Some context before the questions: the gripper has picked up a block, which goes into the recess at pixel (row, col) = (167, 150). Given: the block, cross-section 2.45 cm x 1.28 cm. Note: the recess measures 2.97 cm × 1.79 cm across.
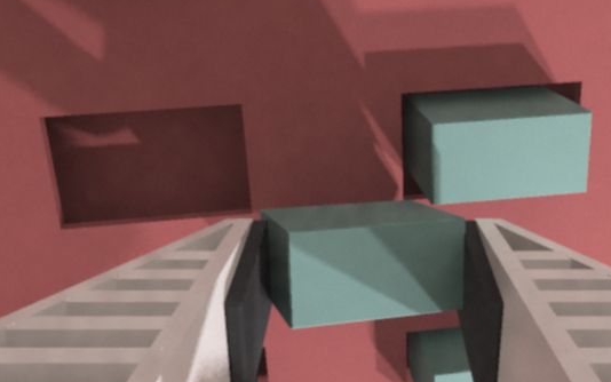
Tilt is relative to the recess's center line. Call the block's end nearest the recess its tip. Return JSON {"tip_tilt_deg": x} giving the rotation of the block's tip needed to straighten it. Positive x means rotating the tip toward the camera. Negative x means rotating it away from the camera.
{"tip_tilt_deg": 13}
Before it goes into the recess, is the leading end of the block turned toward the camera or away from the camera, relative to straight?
away
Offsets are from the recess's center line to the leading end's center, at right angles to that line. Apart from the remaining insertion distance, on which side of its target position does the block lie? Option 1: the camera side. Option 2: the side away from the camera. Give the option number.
2
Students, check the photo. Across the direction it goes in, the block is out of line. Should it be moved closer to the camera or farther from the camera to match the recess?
Closer
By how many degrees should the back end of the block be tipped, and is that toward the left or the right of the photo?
8°, toward the left.
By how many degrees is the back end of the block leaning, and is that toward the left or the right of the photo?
8°, toward the right.
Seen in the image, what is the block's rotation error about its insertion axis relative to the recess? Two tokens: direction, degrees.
clockwise 4
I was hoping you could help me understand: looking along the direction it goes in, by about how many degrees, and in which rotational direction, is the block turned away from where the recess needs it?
4° clockwise
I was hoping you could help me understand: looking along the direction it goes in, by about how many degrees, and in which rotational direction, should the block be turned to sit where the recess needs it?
4° counterclockwise
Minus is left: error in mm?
29.5 mm
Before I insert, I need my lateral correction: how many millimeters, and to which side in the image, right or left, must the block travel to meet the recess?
29.5 mm, left
